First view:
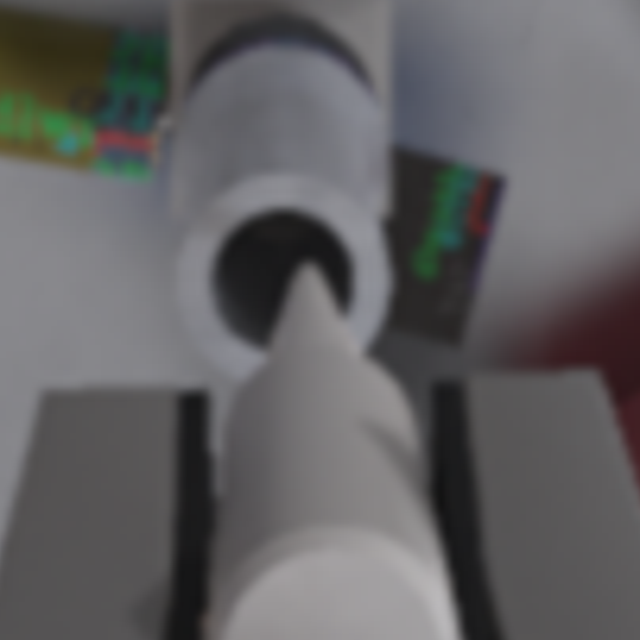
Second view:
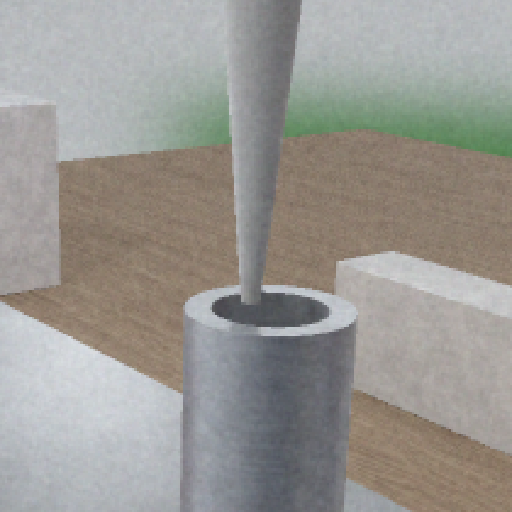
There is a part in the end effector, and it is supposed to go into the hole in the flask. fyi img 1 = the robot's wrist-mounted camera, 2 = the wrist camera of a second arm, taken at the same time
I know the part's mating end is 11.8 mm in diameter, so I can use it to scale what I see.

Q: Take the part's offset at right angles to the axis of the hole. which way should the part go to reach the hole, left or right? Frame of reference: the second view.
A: right
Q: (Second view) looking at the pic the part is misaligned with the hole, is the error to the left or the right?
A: to the left
